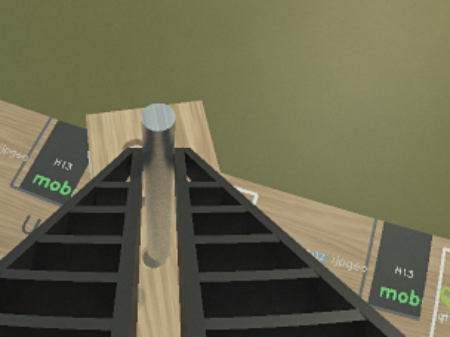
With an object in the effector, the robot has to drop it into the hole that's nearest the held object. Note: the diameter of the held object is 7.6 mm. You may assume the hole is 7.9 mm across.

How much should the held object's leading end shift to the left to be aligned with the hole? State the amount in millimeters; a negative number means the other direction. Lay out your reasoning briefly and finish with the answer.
Tip at [159, 250], hole at [153, 257]
Gap along the axis ≈ 8.9 mm
Pushed straight in, it lands at [159, 260]
Its miss has a component of 5.3 px to the right
Scale that way ≈ 2.92 px/mm
Offset = 5.3 / 2.92 = 1.8 mm
Answer: 1.8
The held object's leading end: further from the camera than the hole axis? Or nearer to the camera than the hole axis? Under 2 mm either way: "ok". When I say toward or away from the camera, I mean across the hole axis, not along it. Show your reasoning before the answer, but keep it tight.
Tip at [159, 250], hole at [153, 257]
Gap along the axis ≈ 8.9 mm
Pushed straight in, it lands at [159, 260]
Its miss has a component of 3.1 px nearer to the camera
Scale that way ≈ 2.66 px/mm
Offset = 3.1 / 2.66 = 1.2 mm
Answer: ok
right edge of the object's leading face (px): [170, 249]
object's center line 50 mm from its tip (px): [158, 175]
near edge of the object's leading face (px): [159, 260]
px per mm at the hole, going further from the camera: 2.7
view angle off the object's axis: 23°
